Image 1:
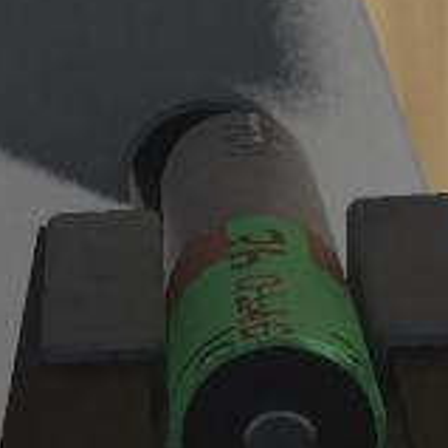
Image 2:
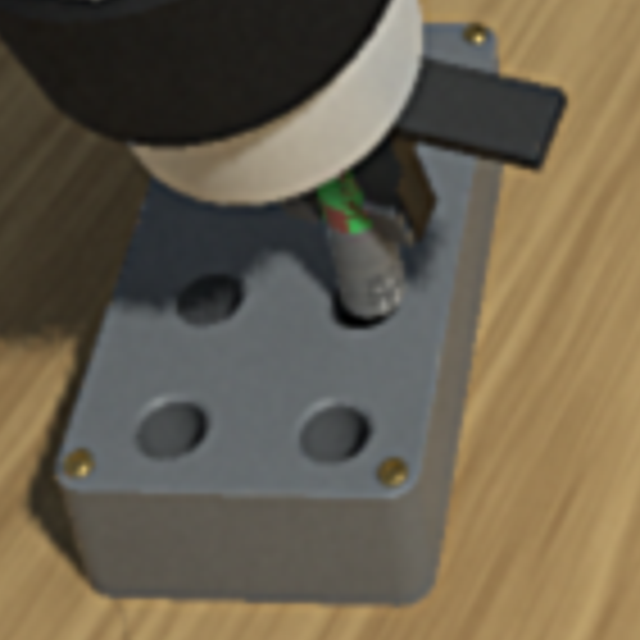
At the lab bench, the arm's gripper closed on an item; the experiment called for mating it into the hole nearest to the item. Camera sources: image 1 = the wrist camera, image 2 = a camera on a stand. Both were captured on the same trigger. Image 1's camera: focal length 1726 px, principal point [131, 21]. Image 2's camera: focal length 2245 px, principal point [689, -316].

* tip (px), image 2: [374, 292]
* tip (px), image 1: [238, 184]
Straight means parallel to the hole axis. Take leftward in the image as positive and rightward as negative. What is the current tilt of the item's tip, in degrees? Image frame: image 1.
-2°
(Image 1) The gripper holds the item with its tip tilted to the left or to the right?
The tip is tilted to the right.
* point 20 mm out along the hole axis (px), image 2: [352, 238]
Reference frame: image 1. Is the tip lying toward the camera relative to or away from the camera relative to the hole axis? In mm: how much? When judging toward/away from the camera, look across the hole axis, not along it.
0 mm
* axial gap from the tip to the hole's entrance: 2 mm
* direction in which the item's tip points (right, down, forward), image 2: [0.07, 0.82, 0.57]
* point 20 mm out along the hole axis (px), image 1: [222, 261]
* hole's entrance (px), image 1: [206, 187]
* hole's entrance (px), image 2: [362, 299]
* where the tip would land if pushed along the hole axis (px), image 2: [375, 299]
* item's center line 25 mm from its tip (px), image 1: [255, 289]
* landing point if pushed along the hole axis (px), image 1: [236, 176]
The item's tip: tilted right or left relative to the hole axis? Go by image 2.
right
